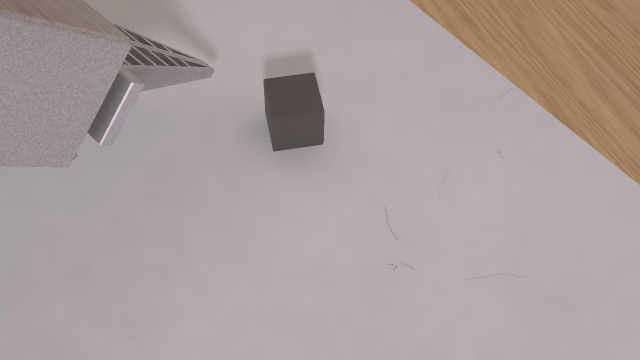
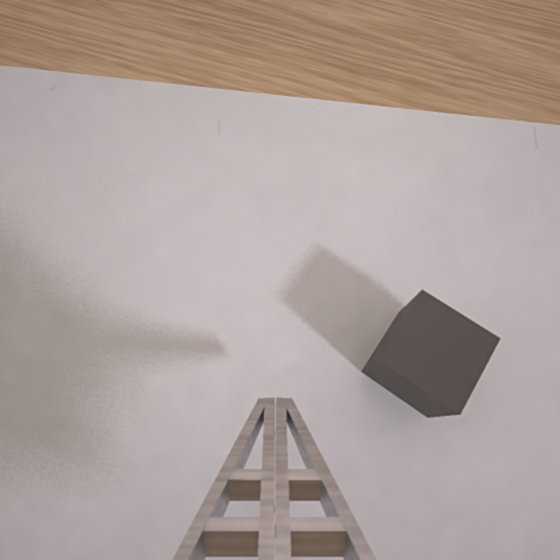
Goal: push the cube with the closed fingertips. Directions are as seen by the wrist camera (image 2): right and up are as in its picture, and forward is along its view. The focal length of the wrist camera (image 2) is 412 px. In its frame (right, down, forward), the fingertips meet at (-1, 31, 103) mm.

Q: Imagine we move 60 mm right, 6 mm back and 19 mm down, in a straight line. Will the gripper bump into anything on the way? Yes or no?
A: No
